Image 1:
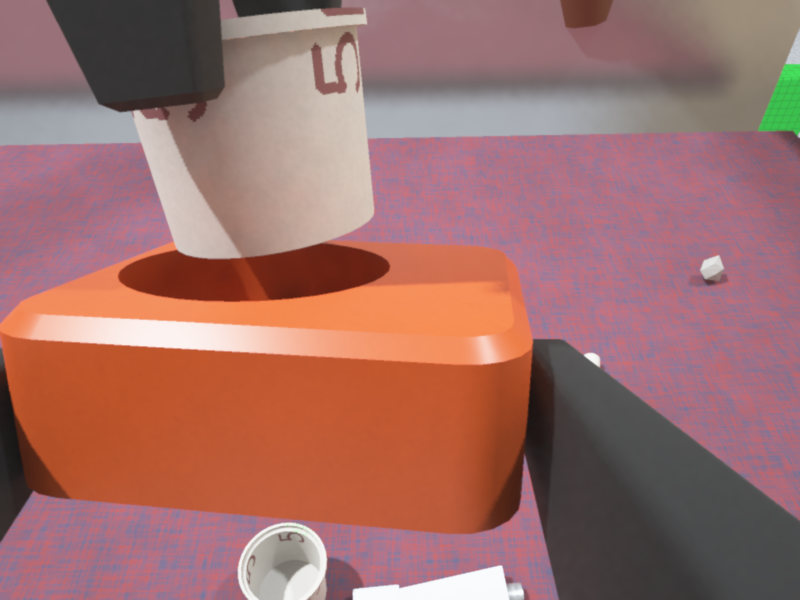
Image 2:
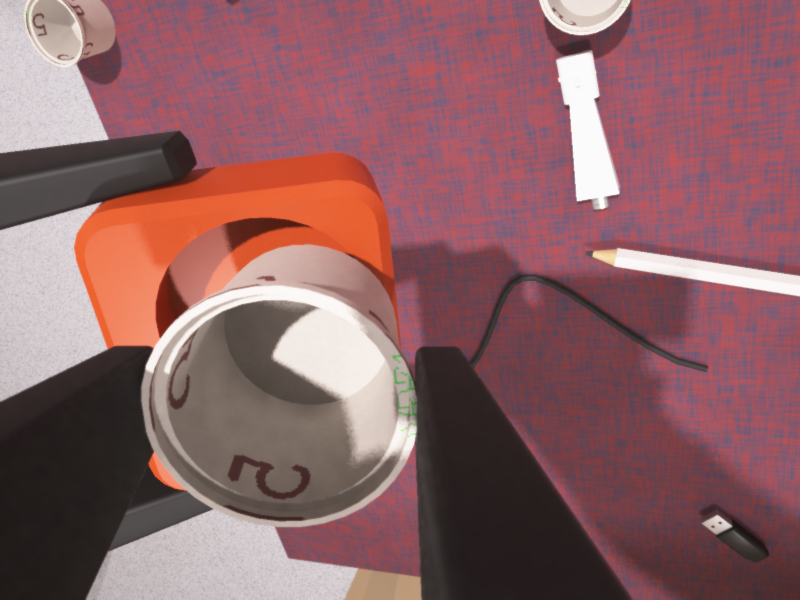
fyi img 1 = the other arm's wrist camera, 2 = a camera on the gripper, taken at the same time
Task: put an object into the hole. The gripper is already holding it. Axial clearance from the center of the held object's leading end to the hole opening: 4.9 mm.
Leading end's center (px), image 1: [276, 224]
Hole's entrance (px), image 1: [259, 265]
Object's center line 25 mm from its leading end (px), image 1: [240, 50]
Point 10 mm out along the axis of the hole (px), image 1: [256, 196]
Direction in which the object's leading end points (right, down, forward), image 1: [0.12, 0.92, 0.38]
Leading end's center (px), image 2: [308, 329]
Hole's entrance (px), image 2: [268, 319]
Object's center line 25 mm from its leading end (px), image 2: [284, 403]
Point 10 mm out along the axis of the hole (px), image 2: [266, 348]
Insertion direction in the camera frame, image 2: [-0.15, -0.45, 0.88]
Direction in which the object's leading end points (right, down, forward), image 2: [-0.01, -0.35, 0.94]
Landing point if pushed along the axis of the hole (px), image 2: [307, 316]
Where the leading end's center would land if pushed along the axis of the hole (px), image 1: [278, 255]
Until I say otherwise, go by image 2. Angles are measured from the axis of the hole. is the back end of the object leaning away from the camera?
no
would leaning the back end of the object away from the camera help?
yes
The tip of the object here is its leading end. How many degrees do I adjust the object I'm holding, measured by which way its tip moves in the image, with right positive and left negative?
-9°
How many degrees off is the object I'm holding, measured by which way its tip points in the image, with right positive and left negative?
9°
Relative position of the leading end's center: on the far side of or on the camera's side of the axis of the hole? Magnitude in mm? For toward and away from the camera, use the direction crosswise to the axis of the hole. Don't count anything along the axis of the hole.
Camera's side, 0.7 mm
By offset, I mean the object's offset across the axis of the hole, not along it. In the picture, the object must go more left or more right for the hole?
More left
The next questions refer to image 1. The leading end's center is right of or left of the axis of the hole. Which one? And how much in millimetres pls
Right, 2.8 mm
